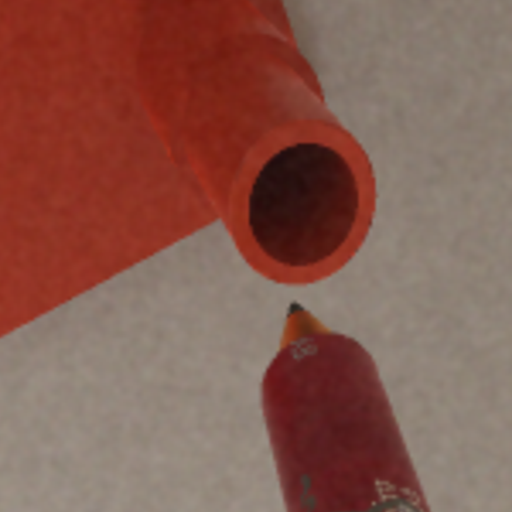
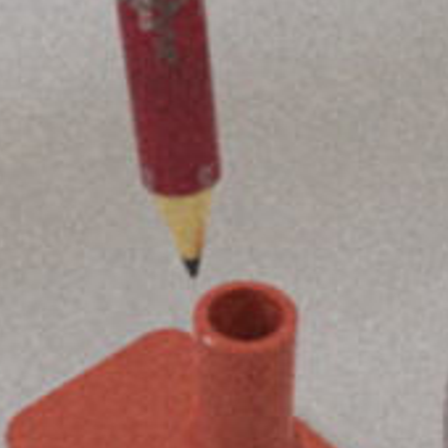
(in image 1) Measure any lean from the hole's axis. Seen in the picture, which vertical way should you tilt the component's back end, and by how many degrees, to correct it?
Up, 3°
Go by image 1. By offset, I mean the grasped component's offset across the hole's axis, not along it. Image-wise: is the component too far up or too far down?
Too far down
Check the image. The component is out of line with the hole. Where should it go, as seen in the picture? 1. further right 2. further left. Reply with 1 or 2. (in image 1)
1
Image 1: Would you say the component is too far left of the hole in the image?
Yes
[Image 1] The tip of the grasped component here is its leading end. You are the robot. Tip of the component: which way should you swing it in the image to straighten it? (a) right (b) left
b
